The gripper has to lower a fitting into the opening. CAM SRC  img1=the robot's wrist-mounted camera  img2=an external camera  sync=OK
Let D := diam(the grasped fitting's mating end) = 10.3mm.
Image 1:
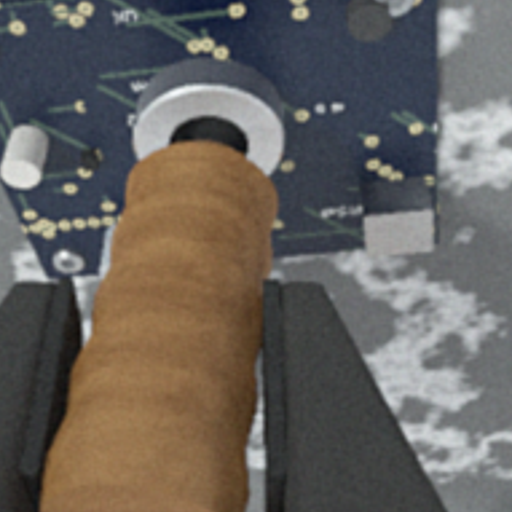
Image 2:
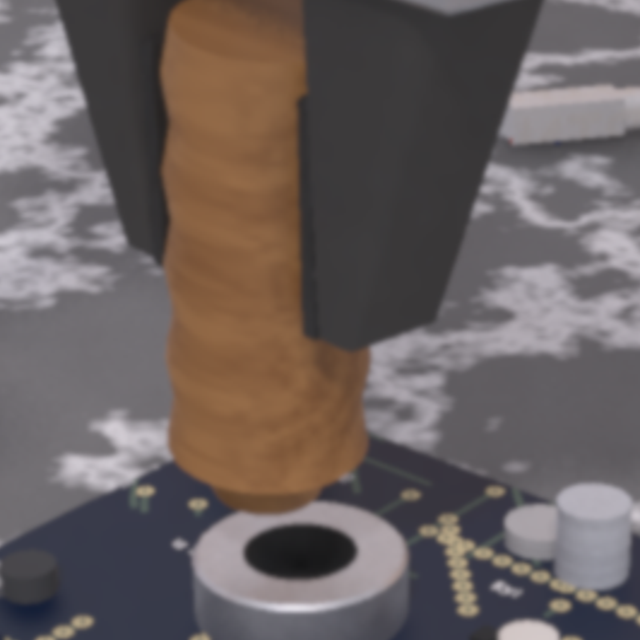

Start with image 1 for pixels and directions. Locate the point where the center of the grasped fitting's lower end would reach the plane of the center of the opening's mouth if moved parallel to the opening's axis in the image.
[209, 125]
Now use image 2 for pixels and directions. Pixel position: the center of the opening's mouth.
[300, 551]
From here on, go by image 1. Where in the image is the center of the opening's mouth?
[208, 145]
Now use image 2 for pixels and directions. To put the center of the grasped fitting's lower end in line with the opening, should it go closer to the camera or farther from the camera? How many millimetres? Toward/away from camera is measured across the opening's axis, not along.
2.1 mm farther
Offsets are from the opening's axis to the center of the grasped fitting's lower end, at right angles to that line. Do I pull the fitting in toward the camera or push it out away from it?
Push it out away from the camera, 2.1 mm.
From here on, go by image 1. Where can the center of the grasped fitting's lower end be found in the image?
[207, 170]
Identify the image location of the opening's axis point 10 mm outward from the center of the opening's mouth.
[206, 200]
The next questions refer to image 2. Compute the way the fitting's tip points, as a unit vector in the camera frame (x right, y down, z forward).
[-0.04, 0.83, 0.55]
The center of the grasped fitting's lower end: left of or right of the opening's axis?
Left
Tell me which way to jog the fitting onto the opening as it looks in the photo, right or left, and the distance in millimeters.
Right, 3.0 millimeters
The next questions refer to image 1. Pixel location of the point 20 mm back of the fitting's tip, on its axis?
[183, 298]
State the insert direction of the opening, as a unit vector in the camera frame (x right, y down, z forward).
[0.00, -0.66, 0.75]
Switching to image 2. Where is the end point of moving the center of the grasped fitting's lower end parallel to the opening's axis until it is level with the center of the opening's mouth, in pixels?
[269, 563]
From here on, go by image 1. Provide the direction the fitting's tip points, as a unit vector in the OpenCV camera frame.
[0.10, -0.63, 0.77]
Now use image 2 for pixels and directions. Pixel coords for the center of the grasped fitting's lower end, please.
[266, 486]
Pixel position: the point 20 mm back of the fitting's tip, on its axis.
[269, 294]
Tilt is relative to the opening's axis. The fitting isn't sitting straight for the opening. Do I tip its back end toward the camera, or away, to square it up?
Away
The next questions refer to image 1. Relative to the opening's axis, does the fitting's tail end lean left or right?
Left
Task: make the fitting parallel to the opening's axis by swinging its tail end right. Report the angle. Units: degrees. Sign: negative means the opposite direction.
5.8
